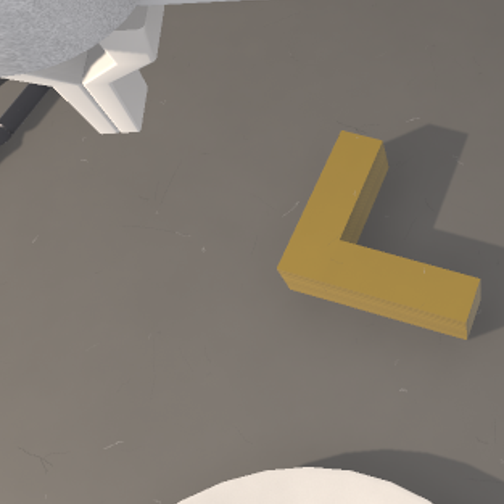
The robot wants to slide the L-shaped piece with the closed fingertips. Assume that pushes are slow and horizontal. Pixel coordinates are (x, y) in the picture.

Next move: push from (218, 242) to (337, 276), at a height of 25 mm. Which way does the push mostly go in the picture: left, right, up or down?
right

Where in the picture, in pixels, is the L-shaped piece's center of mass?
(367, 248)

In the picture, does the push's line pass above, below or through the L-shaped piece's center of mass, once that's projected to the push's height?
Below it

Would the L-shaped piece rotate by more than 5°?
Yes.
